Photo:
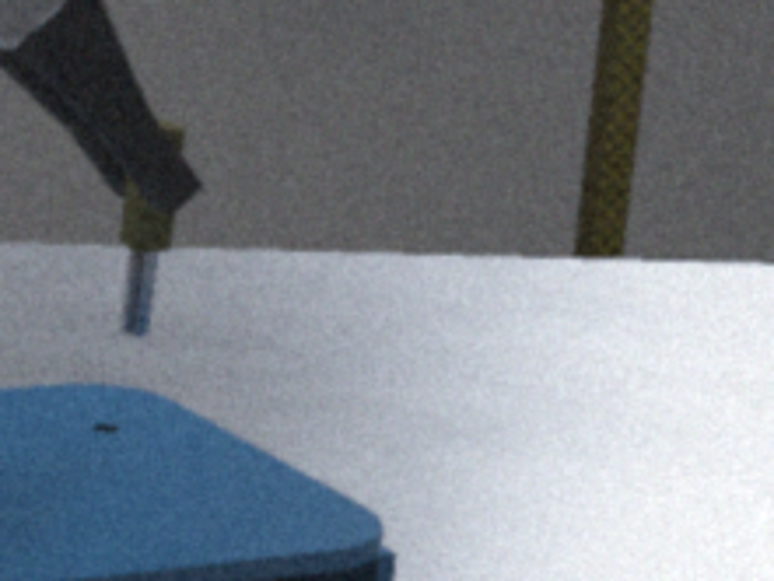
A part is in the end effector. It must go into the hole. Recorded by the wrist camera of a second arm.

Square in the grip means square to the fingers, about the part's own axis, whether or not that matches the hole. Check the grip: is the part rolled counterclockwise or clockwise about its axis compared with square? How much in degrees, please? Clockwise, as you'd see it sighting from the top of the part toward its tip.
Hard to tell from this view: somewhere between 10.0° clockwise and 50.0° counterclockwise. A closer look or another angle would help.
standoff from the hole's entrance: 17.1 mm
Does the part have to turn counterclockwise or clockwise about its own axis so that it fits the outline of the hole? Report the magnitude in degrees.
Hard to tell from this view: somewhere between 4.0° clockwise and 57.0° counterclockwise. I'd look again from closer, or from another side.
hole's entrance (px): (105, 428)
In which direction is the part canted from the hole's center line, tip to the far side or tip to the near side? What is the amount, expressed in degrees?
7.2° to the far side
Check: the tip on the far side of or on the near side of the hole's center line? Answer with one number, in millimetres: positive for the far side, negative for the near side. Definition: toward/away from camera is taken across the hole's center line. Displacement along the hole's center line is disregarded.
1.3
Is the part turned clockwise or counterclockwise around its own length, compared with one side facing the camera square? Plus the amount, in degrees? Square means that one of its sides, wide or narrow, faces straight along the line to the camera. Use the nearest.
Unclear from this view: somewhere between 1.0° clockwise and 60.0° counterclockwise. A closer look or another angle would help.
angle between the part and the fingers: 40.9°
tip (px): (134, 332)
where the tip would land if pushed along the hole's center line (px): (129, 427)
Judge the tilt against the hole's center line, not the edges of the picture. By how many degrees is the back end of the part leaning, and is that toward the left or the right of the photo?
3.4°, toward the right.
